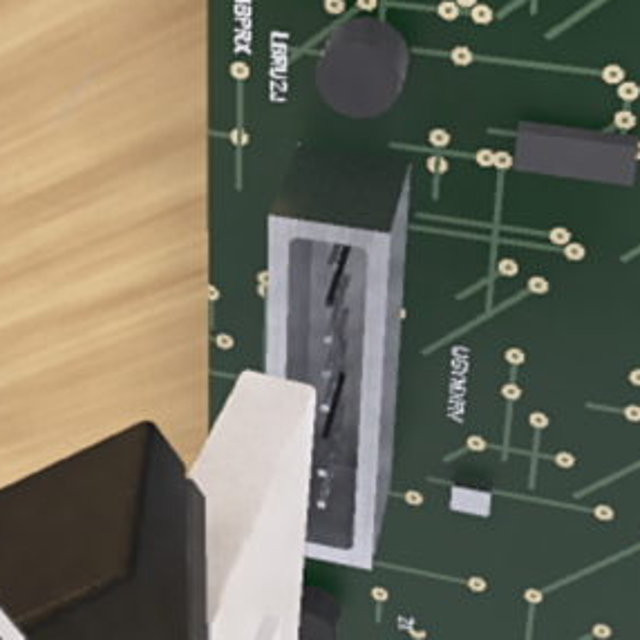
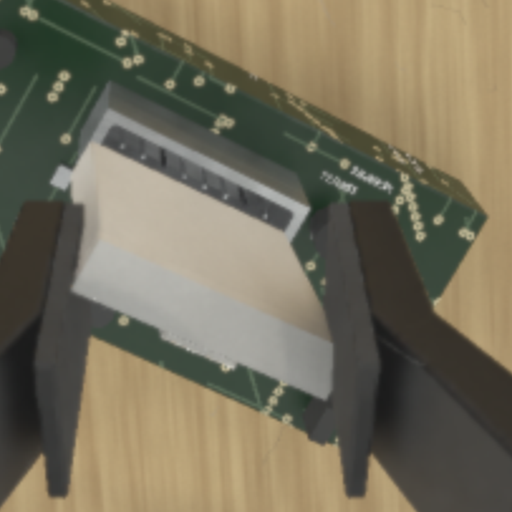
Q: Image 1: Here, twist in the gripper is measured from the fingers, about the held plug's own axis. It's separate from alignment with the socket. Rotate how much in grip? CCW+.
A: +30.4°
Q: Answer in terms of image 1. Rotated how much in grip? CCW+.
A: -30.4°
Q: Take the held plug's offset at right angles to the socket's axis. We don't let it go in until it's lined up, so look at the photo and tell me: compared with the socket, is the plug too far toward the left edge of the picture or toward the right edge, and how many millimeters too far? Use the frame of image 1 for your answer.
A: Toward the left edge, 1.0 mm
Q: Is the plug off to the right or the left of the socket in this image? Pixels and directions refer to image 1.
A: The left
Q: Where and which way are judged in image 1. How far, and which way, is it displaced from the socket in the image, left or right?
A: 1.0 mm left
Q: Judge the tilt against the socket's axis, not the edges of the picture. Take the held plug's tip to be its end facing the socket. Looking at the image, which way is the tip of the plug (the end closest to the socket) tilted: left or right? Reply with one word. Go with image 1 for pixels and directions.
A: right
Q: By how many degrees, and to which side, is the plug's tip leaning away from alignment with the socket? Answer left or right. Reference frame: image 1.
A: 4.2 degrees, right
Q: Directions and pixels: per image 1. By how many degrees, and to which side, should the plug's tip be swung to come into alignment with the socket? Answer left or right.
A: 4.2 degrees, left
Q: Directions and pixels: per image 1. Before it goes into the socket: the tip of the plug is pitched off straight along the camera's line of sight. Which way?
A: Away from the lens
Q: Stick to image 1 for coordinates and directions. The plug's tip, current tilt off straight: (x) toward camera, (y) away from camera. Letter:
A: y
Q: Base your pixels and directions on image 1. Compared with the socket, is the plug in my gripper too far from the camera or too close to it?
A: It's too far from the camera.
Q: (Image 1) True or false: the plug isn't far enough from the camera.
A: False
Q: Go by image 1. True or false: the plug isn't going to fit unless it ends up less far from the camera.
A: True
